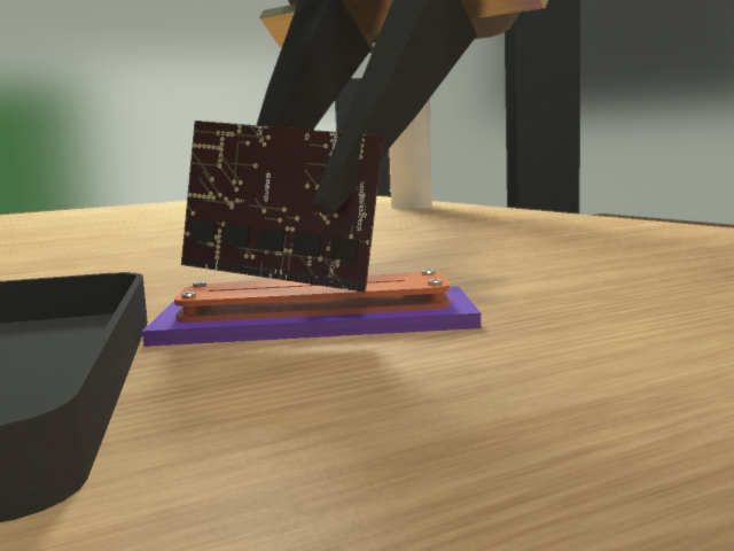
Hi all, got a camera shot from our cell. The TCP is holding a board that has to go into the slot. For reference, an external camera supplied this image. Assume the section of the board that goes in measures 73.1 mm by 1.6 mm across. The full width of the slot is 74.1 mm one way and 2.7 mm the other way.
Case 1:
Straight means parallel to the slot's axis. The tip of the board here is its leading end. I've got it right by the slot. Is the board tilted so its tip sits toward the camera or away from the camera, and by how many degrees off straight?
Tip toward the camera, 4°
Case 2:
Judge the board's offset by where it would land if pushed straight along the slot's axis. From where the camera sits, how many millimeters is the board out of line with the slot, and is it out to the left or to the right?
13.5 mm, to the left
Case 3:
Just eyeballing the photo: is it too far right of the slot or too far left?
It's too far left.
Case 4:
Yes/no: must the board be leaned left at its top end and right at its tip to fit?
yes
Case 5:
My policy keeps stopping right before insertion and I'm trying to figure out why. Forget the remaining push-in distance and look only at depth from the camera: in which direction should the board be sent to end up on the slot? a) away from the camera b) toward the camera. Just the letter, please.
a
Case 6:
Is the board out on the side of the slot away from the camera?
No
